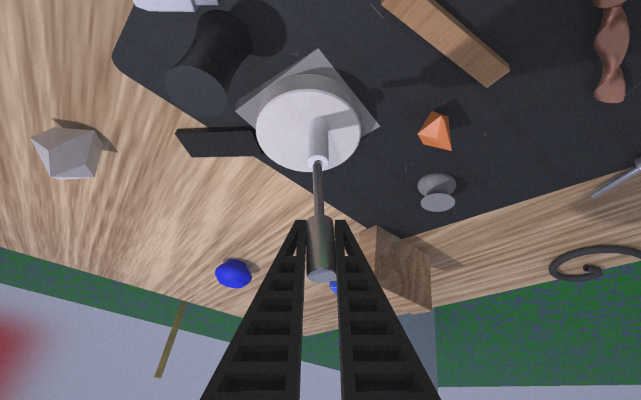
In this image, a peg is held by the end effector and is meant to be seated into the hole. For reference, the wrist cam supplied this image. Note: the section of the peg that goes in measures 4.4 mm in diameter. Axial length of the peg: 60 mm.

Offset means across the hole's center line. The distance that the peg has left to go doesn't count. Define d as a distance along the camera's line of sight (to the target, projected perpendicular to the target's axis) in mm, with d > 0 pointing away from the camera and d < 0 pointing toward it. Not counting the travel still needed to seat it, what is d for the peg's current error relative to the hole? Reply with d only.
-6
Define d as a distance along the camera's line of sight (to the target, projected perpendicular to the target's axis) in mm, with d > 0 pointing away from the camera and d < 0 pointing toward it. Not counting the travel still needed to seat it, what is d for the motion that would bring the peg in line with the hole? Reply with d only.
6
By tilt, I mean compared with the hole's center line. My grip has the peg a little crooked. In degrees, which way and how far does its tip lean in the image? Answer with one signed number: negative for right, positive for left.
2°
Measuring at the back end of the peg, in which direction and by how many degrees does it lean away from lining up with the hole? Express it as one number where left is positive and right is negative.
-2°
